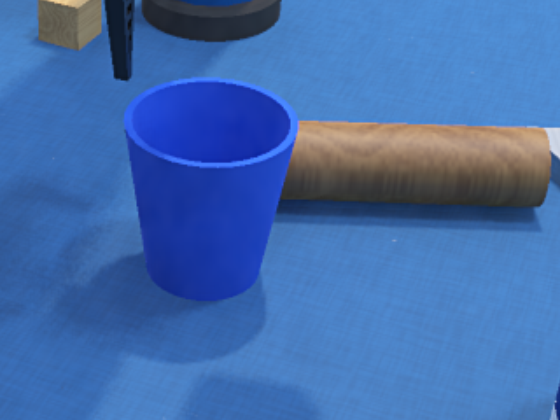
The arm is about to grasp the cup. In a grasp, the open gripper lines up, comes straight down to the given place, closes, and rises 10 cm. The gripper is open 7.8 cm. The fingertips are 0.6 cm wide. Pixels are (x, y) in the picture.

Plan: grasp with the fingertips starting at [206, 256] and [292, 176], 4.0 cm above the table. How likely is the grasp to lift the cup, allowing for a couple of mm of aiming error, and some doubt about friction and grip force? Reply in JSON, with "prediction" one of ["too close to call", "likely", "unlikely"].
{"prediction": "too close to call"}
